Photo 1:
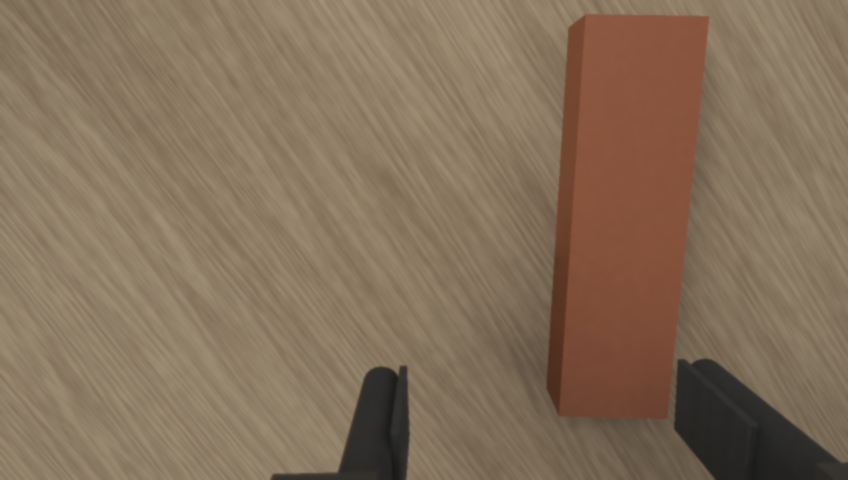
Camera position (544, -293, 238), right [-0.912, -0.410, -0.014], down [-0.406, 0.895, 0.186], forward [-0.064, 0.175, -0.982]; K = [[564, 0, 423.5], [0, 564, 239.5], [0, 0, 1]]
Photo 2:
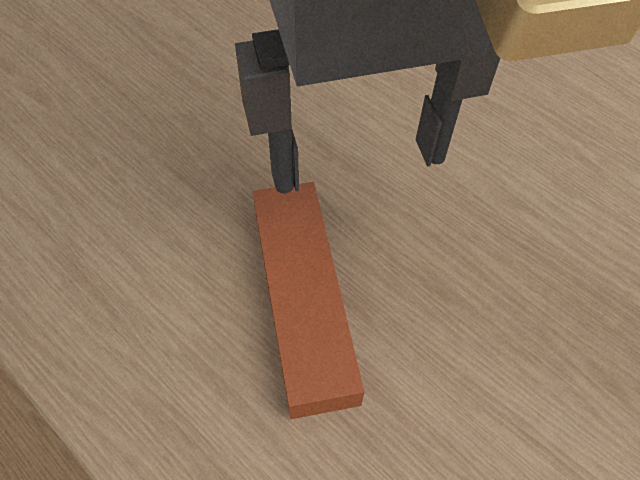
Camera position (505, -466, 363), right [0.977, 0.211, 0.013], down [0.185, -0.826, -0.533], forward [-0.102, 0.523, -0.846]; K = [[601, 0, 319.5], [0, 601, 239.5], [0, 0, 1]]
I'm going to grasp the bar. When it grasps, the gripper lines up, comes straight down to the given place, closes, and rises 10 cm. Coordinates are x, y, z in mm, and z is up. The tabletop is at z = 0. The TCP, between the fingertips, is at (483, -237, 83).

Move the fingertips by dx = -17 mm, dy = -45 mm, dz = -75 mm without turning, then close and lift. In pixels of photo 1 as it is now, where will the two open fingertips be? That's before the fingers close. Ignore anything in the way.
(497, 240) and (687, 234)

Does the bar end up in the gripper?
Yes

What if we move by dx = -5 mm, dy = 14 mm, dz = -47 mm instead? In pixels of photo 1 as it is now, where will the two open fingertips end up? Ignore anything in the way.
(411, 377) and (617, 373)

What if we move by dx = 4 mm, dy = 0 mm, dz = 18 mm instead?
(392, 425) and (690, 419)

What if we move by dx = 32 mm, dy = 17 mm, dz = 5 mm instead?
(282, 415) and (555, 409)

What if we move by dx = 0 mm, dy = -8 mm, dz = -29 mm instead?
(421, 342) and (650, 336)
